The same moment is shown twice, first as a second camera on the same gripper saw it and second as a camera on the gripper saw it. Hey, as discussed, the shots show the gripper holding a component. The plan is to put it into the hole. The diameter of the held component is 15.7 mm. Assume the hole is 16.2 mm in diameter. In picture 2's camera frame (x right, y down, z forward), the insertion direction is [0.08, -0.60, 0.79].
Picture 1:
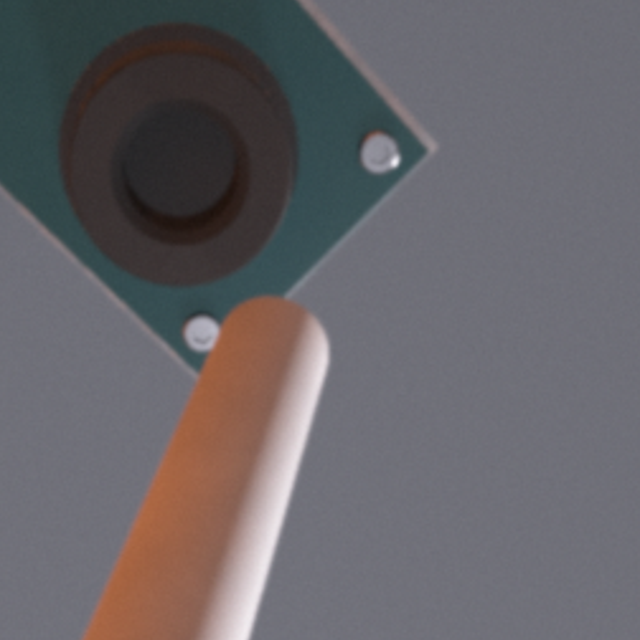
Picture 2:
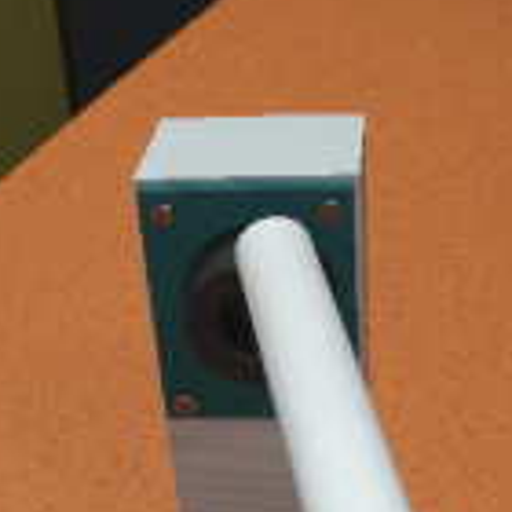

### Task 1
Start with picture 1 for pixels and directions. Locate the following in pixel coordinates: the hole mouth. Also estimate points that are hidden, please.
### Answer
(180, 173)
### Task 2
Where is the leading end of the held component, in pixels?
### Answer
(272, 350)
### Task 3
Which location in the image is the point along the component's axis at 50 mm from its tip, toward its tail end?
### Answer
(206, 531)
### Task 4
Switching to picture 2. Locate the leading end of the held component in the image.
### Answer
(273, 251)
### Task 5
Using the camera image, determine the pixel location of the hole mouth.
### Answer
(254, 327)
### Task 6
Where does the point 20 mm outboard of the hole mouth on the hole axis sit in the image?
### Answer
(243, 378)
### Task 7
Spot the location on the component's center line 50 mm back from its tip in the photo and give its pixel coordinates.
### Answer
(322, 403)
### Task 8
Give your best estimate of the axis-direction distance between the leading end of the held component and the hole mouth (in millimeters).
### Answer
10.2 mm
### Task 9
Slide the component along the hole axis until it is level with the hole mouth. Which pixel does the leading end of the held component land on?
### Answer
(278, 228)
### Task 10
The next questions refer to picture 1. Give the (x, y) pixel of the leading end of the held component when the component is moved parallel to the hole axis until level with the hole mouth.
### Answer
(267, 331)
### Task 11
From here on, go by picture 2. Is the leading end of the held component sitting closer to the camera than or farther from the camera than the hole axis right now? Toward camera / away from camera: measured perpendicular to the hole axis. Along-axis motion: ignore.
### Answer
Closer
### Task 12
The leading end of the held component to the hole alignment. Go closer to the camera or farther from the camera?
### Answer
Farther
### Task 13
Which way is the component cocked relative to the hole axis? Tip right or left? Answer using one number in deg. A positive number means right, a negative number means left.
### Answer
-15
